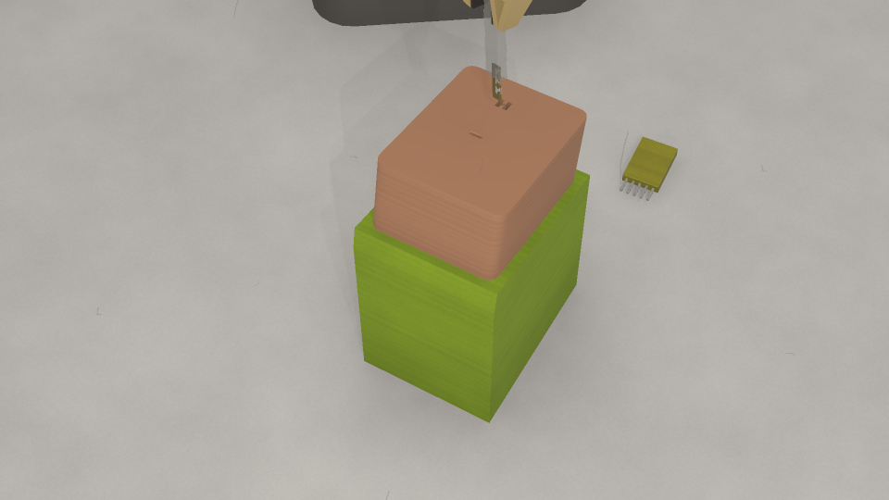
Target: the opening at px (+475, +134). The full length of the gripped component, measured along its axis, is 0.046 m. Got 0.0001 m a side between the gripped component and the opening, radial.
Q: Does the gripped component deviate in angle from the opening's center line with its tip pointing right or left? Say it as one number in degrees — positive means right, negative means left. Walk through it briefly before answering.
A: Tip at (497, 98)
20 mm back along its center line: (495, 35)
If it were straight, that would be at (505, 41)
The difference has a component of 10.8 px left
At about 3.59 px/mm, that's 10.8 / 3.59 = 3.0 mm
Its tail end leans asin(3.0 / 20) = 9° that way, so its tip points right
Answer: +9

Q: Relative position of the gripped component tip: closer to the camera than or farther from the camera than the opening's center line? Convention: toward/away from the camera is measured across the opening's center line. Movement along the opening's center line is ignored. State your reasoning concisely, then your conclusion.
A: Tip at (497, 98), opening at (475, 134)
Gap along the axis ≈ 7.2 mm
Pushed straight in, it lands at (494, 117)
Its miss has a component of 19.4 px farther from the camera
Scale that way ≈ 2.17 px/mm
Offset = 19.4 / 2.17 = 8.9 mm
Answer: farther

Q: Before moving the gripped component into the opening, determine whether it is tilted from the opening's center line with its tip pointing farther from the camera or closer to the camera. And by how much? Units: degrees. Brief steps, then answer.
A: If it were straight, the gripped component would be seen about 53° from end-on
It's seen about 62° from end-on
Its tail end leans 62 - 53 = 9° farther from the camera, so its tip points closer to the camera
Answer: 9° closer
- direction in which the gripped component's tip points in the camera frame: [0.04, 0.82, 0.57]
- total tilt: 12°
